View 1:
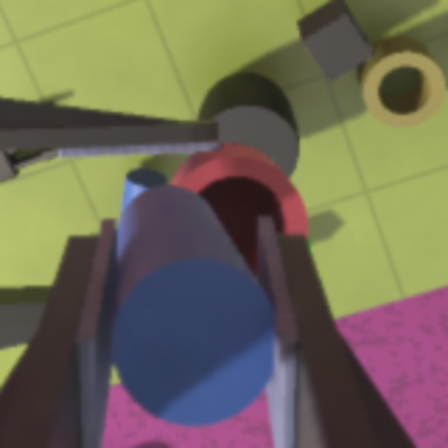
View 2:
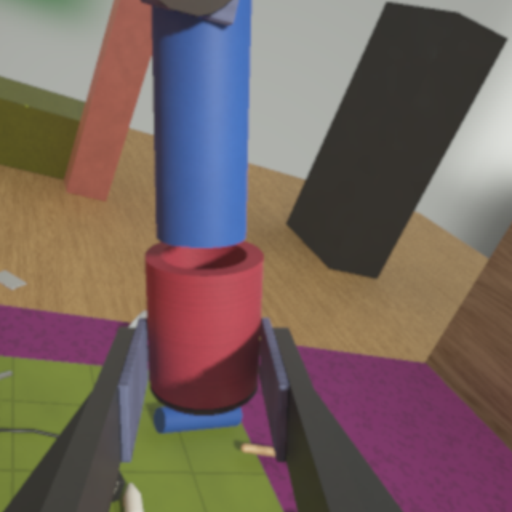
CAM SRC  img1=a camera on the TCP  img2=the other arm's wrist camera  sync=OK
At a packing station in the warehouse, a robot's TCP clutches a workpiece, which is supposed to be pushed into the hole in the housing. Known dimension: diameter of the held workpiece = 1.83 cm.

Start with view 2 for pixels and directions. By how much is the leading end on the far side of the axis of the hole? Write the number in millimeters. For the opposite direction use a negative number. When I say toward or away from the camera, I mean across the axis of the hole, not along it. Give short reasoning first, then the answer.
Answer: Leading end at [200, 235], hole at [204, 253]
Gap along the axis ≈ 8.6 mm
Pushed straight in, it lands at [200, 274]
Its miss has a component of 21.0 px to the near side
Scale that way ≈ 1.64 px/mm
Offset = 21.0 / 1.64 = 12.8 mm
=> -12.8
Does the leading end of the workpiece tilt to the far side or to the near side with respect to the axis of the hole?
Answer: near side
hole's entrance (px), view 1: [236, 228]
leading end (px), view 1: [167, 235]
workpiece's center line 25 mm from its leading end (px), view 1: [174, 263]
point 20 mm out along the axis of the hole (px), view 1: [242, 248]
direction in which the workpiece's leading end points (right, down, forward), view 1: [-0.08, 0.00, 1.00]
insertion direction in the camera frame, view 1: [-0.01, -0.01, 1.00]
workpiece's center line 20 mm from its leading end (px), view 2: [201, 135]
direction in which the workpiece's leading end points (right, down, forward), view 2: [-0.01, 0.96, 0.28]
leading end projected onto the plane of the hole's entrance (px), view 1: [168, 227]
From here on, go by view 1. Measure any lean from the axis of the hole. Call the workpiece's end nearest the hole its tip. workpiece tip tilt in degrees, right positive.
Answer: -4
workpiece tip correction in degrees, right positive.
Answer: 4
